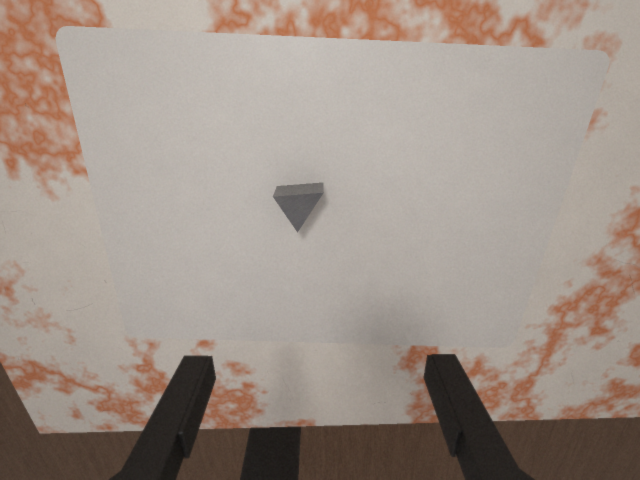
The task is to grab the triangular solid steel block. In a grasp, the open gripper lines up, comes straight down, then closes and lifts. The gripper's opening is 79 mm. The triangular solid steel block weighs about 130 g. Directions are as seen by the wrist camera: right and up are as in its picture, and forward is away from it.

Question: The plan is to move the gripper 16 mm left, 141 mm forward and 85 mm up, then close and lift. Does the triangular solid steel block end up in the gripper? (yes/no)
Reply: yes
